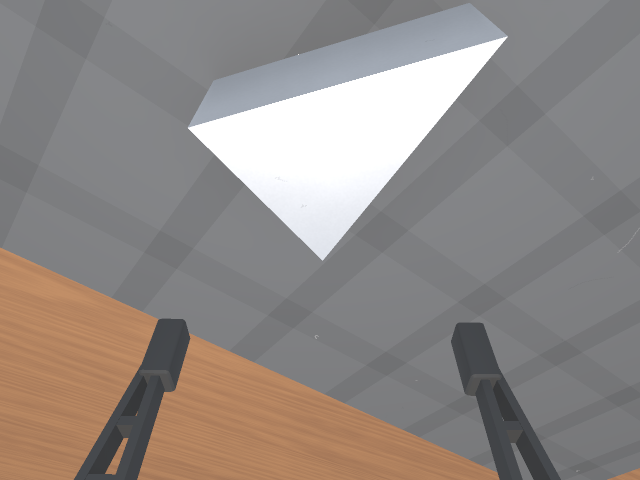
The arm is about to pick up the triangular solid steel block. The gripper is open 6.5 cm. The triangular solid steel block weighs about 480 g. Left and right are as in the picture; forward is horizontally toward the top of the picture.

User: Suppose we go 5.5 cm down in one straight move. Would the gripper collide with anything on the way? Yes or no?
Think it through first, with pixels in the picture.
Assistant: Path of the gripper's tip: (320, 330) to (322, 203)
Height above the table: 6.2 cm to 0.8 cm
Nothing is in the way.
Answer: No
